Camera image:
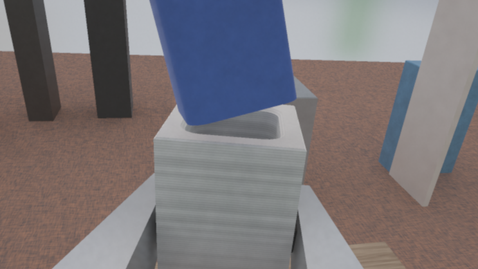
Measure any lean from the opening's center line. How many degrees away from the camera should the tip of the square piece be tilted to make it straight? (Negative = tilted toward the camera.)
5°
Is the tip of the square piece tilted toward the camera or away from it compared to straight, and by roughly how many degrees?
Toward the camera, 5°
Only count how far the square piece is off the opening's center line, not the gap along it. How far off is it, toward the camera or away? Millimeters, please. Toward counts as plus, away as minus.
+16 mm
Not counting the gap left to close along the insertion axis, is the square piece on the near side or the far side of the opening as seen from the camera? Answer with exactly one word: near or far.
near
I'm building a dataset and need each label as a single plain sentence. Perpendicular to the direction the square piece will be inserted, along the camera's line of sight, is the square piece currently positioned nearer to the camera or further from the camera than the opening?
It is positioned nearer to the camera.
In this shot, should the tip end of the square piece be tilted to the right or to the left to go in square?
It should be tilted to the left.
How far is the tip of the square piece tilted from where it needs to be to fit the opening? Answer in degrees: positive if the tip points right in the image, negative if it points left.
+15°
